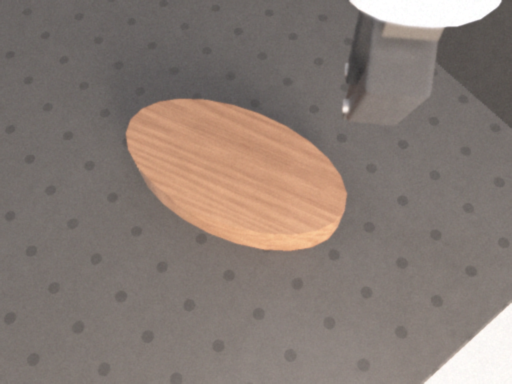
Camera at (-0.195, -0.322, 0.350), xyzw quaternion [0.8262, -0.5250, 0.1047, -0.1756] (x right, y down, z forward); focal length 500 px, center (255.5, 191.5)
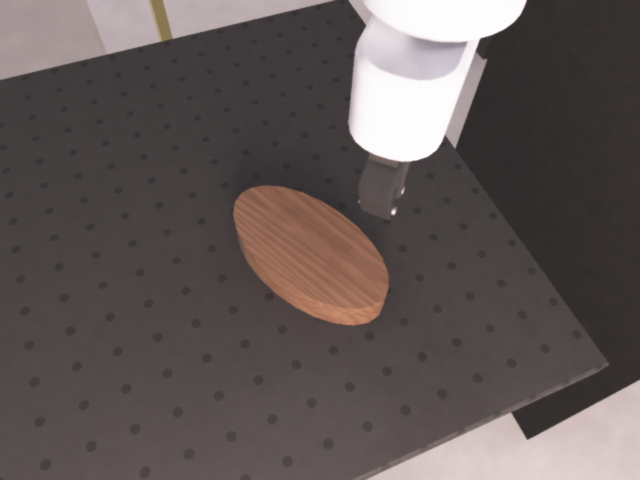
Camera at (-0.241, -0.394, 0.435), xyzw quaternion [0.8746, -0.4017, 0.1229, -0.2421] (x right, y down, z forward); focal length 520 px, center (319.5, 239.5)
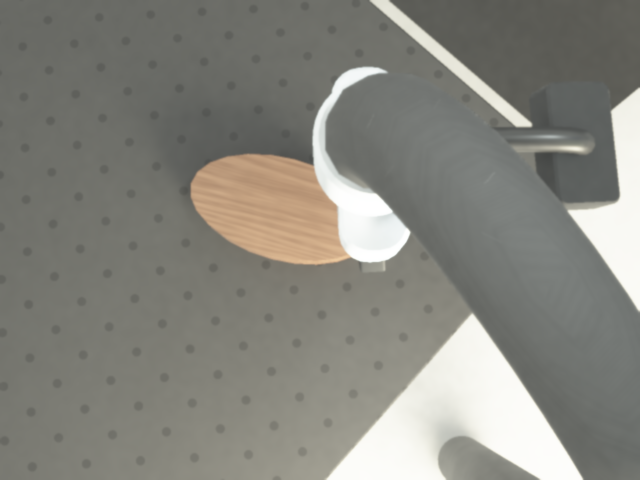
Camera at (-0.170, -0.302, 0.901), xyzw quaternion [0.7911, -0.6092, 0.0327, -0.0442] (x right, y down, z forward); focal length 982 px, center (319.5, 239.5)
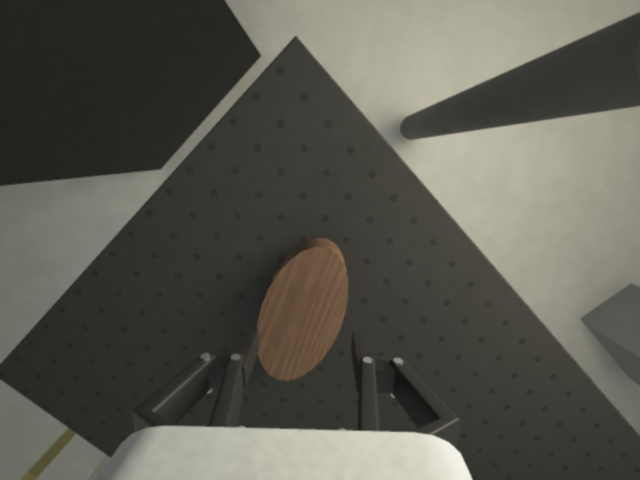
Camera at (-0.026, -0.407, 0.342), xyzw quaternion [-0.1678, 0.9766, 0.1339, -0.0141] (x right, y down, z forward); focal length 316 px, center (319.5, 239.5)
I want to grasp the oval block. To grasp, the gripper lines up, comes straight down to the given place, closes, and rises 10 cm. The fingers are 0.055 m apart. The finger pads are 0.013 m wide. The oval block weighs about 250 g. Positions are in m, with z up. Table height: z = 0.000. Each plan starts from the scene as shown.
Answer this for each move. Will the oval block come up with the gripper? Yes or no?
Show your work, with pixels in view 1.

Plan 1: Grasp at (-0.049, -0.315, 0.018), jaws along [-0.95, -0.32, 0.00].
Open fingertips: (337, 241) and (341, 170)
Their height above the table: 0.018 m
Way in: clear.
The fingers overlap it by 0.017 m from their tips.
They meet a corner or a slope.
That's too steep for friction to hold.
Answer: No

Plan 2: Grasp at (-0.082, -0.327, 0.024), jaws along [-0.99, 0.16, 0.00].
Open fingertips: (318, 281) and (359, 216)
Their height above the table: 0.024 m
Way in: clear.
Between the pads: nothing. They close 0.004 m to the side of it.
Answer: No
